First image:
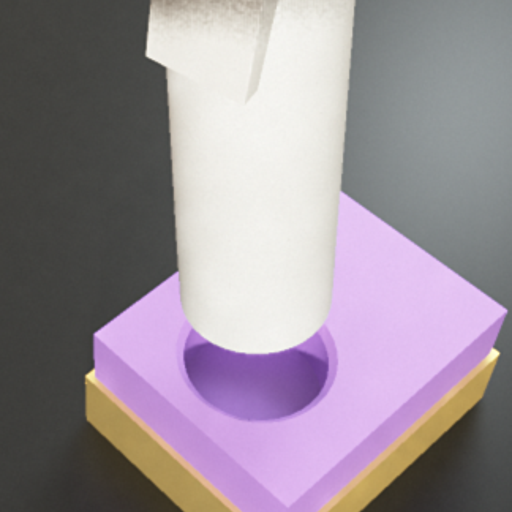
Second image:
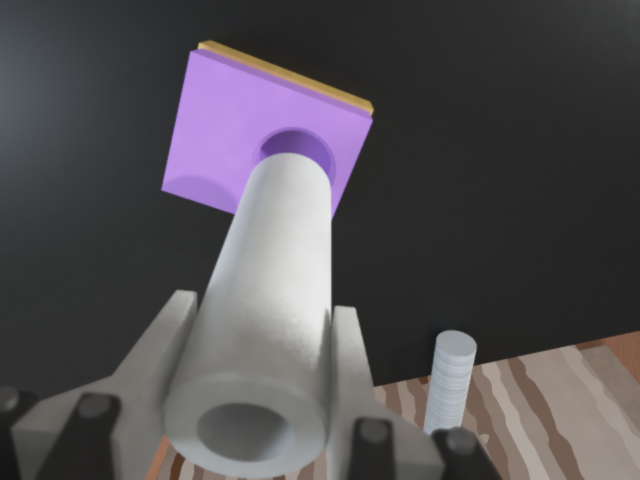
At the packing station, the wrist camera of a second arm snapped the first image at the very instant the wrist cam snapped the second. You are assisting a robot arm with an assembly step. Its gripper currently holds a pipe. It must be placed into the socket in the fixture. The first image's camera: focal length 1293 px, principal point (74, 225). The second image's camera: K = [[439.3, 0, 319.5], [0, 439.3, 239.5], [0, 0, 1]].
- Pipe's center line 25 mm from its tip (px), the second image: (283, 221)
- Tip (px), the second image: (289, 192)
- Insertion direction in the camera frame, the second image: [0.01, -0.46, 0.89]
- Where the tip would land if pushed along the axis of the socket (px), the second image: (292, 175)
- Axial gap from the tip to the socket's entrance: 23 mm
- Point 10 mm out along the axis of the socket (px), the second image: (291, 176)
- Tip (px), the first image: (255, 293)
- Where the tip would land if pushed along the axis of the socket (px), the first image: (247, 348)
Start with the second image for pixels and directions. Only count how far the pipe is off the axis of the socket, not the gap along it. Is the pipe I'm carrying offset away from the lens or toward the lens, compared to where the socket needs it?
It's offset away from the lens.
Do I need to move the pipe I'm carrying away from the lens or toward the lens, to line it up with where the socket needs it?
I need to move it toward the lens.
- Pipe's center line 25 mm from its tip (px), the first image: (256, 222)
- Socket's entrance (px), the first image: (256, 353)
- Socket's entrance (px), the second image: (293, 169)
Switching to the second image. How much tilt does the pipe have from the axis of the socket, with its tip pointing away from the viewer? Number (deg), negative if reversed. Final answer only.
-5
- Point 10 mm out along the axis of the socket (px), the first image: (260, 330)
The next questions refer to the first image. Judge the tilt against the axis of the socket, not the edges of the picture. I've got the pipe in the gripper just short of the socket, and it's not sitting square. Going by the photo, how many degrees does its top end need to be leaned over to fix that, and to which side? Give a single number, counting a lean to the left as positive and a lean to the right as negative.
-5°
